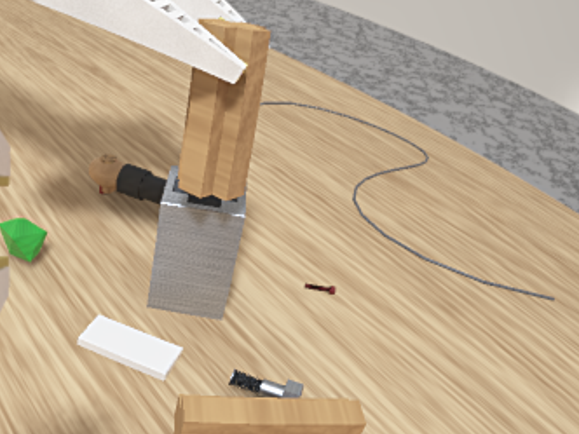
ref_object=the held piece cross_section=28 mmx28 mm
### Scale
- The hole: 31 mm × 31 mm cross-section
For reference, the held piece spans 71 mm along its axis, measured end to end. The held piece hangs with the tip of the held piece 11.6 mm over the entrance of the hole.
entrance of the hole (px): (206, 188)
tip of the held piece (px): (210, 186)
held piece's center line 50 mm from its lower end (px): (227, 73)
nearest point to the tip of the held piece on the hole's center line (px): (209, 166)
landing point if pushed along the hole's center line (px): (206, 209)

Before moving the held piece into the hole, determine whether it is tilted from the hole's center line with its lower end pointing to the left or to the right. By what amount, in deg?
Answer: left, 0.2 degrees

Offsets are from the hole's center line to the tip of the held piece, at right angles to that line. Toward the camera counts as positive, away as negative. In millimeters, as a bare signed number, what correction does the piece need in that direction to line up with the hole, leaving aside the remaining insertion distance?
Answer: -18.8

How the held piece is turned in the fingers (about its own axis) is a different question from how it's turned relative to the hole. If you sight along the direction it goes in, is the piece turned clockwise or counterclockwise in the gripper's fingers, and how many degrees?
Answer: Clockwise, 21.4 degrees

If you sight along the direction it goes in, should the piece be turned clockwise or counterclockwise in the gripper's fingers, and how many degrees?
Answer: Counterclockwise, 21.4 degrees

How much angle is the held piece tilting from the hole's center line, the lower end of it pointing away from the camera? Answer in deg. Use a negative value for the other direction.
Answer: -7.6

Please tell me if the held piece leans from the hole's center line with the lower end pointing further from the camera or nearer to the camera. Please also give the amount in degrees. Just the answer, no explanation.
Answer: nearer, 7.6 degrees
